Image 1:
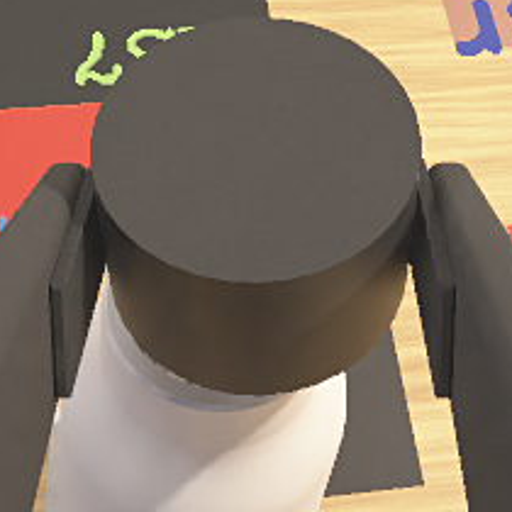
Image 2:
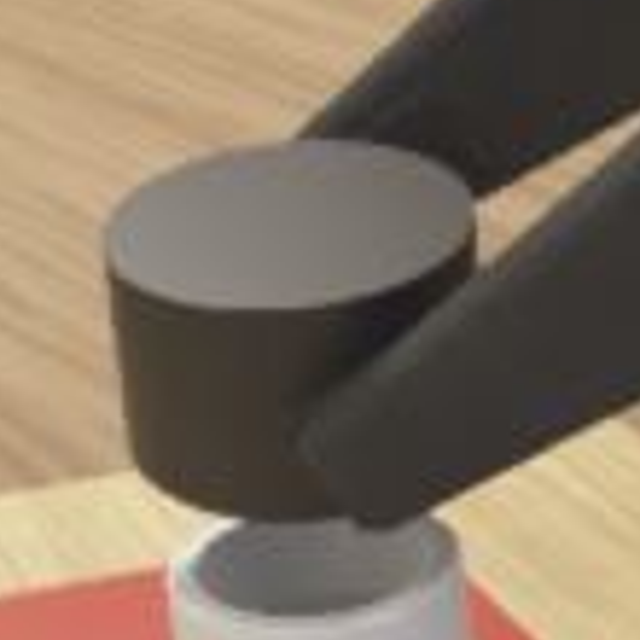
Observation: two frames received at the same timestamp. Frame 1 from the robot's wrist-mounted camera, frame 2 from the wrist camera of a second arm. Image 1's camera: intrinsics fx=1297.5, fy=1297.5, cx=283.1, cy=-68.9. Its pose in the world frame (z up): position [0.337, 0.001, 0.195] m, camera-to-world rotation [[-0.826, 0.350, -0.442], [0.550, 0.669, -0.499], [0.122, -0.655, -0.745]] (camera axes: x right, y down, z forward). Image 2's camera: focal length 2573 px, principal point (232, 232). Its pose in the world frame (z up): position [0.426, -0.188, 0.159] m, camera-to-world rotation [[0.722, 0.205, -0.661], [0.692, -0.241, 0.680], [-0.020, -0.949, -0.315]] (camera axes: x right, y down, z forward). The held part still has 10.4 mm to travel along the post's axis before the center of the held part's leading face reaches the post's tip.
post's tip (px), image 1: (219, 299)
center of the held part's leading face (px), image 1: (258, 257)
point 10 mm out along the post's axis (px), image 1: (227, 246)
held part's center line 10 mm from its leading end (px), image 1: (257, 197)
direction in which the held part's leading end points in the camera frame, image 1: [0.00, 0.73, 0.68]
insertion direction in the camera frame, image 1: [-0.12, 0.72, 0.68]
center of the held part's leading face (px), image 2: (306, 426)
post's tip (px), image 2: (313, 557)
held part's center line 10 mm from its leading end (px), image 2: (296, 320)
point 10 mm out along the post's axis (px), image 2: (301, 448)
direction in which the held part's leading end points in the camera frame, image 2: [0.09, 0.89, 0.44]
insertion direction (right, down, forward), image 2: [0.11, 0.94, 0.34]
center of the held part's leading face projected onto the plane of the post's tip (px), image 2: (319, 539)
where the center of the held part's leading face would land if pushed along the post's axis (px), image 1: (248, 311)
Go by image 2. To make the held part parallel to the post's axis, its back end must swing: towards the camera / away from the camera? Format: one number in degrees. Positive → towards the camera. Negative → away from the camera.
-7
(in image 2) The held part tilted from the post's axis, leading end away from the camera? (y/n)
yes
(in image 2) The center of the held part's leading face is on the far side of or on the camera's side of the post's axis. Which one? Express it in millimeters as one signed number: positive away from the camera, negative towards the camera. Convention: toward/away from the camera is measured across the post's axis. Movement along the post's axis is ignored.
3.3
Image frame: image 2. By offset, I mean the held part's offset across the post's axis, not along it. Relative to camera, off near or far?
Far
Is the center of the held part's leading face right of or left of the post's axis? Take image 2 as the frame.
right
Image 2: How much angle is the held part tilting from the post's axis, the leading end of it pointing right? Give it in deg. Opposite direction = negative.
-1
